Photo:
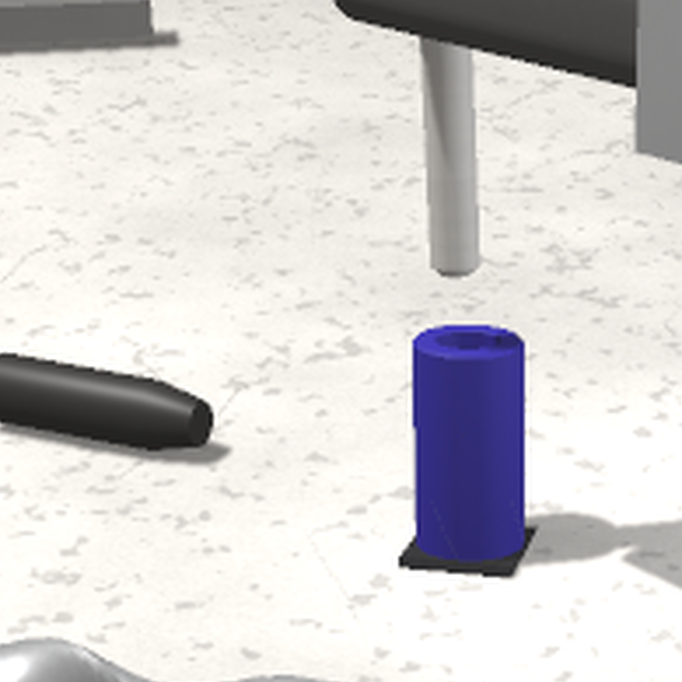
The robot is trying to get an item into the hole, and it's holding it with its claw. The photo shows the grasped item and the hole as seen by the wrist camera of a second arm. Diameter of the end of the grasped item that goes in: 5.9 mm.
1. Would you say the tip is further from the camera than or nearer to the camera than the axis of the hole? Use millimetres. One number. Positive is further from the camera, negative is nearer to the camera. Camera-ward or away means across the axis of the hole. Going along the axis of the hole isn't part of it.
-1.8

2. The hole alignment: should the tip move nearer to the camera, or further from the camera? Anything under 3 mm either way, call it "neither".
neither

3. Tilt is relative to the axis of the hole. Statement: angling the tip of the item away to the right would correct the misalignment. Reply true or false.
false

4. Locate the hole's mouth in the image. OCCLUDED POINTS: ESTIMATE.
(468, 339)

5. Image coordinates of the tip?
(455, 272)

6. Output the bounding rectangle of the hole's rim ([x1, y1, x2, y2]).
[436, 330, 500, 348]

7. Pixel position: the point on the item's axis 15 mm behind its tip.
(450, 145)

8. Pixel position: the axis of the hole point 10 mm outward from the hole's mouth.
(467, 257)

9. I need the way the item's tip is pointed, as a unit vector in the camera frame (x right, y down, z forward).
[0.00, 0.87, 0.49]

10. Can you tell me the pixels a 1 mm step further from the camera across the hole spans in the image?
2.4

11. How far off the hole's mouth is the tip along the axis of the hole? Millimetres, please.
8.6 mm

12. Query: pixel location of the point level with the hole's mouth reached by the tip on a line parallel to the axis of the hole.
(456, 343)
